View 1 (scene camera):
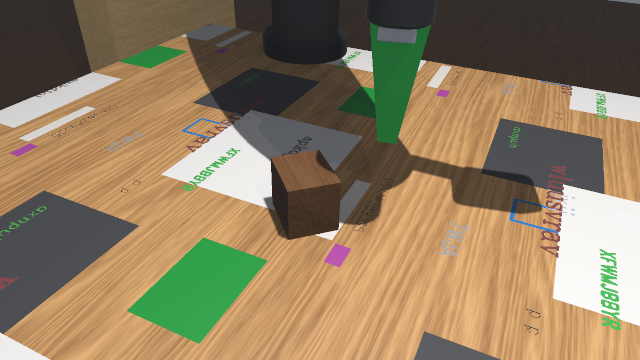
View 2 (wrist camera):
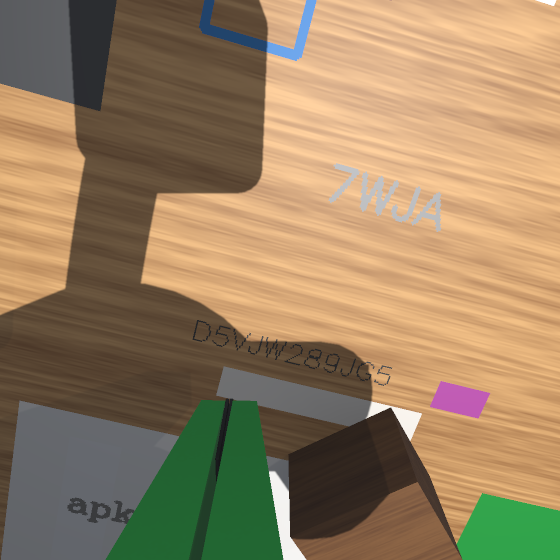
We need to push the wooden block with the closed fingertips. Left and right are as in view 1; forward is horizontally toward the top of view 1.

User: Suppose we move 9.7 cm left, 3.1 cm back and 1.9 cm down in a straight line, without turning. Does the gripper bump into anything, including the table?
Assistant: Yes.
